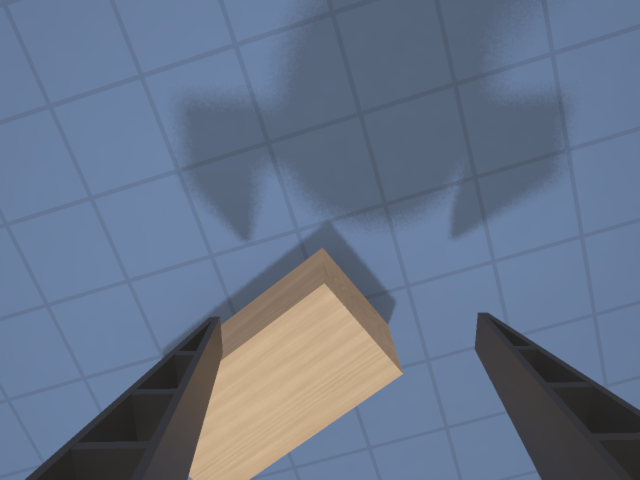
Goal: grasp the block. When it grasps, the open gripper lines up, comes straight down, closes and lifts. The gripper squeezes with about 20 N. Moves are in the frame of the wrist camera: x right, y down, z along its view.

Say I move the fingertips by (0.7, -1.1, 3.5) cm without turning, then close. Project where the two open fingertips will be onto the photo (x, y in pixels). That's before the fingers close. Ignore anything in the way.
(257, 287) and (466, 284)

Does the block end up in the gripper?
No

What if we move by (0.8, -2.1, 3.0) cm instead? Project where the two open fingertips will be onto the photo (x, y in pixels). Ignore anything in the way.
(258, 262) and (472, 259)

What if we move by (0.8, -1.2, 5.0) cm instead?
(265, 283) and (458, 280)

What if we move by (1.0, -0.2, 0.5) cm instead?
(256, 326) and (502, 322)

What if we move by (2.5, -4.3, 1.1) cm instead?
(303, 196) and (541, 193)

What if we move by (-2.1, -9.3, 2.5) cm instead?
(174, 59) and (394, 57)

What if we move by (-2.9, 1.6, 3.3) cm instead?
(161, 362) and (372, 359)
